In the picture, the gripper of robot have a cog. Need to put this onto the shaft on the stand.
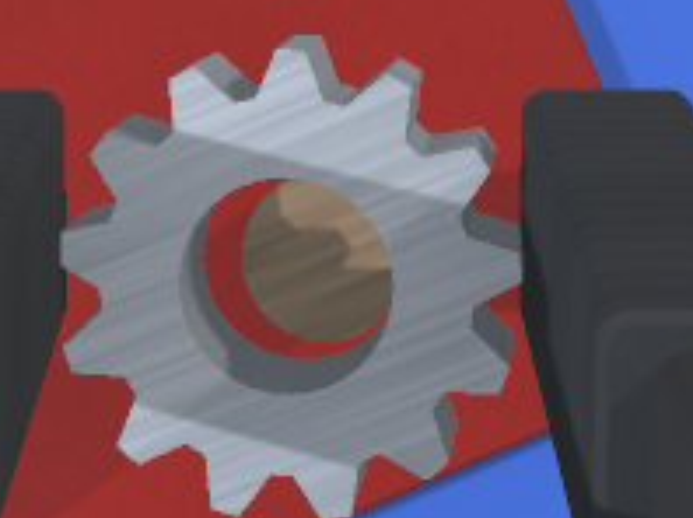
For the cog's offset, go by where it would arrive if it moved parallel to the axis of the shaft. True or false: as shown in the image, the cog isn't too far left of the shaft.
False
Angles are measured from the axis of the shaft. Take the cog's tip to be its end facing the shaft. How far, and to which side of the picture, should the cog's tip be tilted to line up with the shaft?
7° to the left
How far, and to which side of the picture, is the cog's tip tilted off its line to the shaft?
7° to the right
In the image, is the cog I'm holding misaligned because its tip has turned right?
Yes
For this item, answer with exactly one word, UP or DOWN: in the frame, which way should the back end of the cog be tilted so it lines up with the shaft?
UP
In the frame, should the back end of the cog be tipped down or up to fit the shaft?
up
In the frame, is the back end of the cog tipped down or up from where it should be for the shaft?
down
